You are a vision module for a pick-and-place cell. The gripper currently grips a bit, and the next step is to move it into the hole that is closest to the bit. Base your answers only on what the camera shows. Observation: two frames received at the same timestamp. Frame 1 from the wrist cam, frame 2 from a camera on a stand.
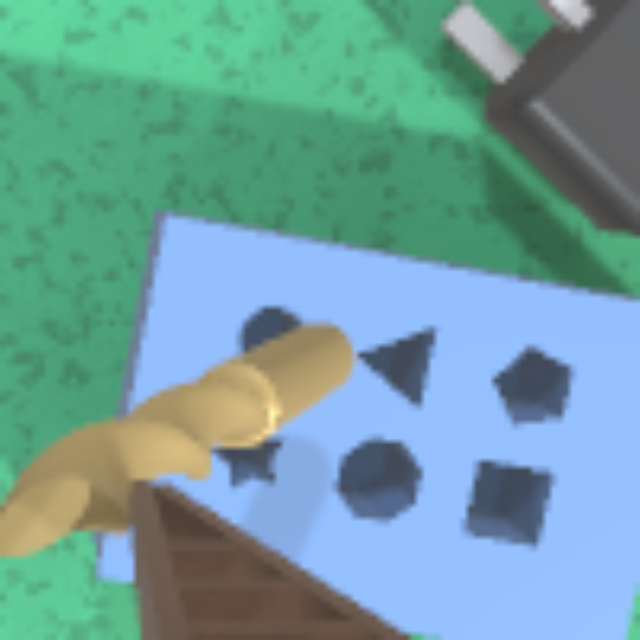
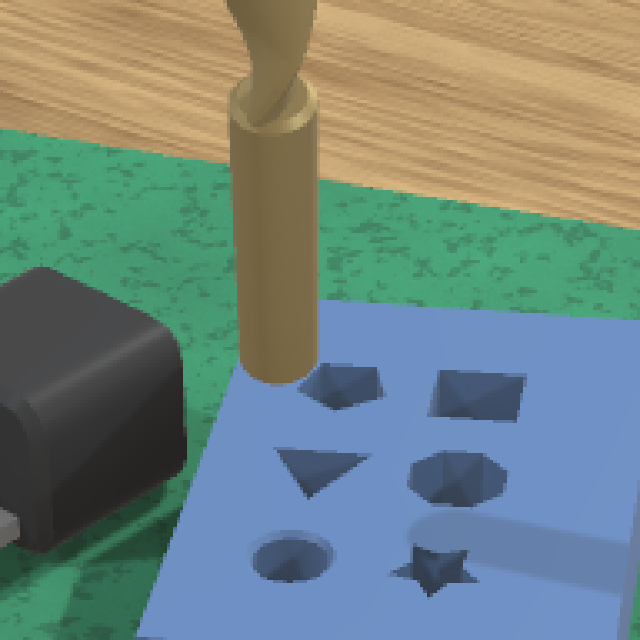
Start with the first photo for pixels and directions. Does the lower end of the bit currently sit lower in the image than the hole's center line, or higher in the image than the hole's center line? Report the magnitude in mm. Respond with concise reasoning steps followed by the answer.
Leading end at [320, 357], hole at [273, 340]
Gap along the axis ≈ 33.1 mm
Pushed straight in, it lands at [290, 334]
Its miss has a component of 6.1 px toward the top of the picture
Scale that way ≈ 5.51 px/mm
Offset = 6.1 / 5.51 = 1.1 mm
So: 1.1 mm higher

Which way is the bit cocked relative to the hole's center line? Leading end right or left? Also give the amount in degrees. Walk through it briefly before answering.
Leading end at [320, 357]
50 mm back along its center line: [241, 401]
If it were straight, that would be at [381, 405]
The difference has a component of 136.2 px left
At about 7.69 px/mm, that's 136.2 / 7.69 = 17.7 mm
Its back end leans asin(17.7 / 50) = 21° that way, so its leading end points right
So: 21° right

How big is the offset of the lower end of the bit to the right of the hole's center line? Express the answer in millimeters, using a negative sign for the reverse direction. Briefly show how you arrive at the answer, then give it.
Leading end at [320, 357], hole at [273, 340]
Gap along the axis ≈ 33.1 mm
Pushed straight in, it lands at [290, 334]
Its miss has a component of 17.8 px right
Scale that way ≈ 5.54 px/mm
Offset = 17.8 / 5.54 = 3.2 mm
So: 3.2
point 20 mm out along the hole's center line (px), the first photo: [288, 353]
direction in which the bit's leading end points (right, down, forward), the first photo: [0.35, -0.13, 0.93]
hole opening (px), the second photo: [290, 555]
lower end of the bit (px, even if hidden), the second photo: [279, 357]
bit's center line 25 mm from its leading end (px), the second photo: [276, 246]
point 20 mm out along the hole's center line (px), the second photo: [288, 445]
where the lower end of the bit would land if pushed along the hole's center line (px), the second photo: [282, 543]
